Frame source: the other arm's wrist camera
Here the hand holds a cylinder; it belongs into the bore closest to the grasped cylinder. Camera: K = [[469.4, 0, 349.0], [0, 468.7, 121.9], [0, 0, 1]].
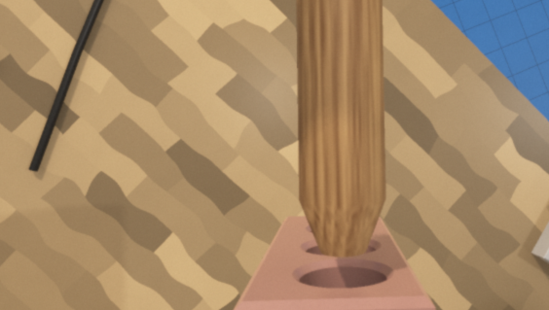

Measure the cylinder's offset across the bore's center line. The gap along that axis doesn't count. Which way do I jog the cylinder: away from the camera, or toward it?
away
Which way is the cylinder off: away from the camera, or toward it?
toward
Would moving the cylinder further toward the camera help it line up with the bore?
No
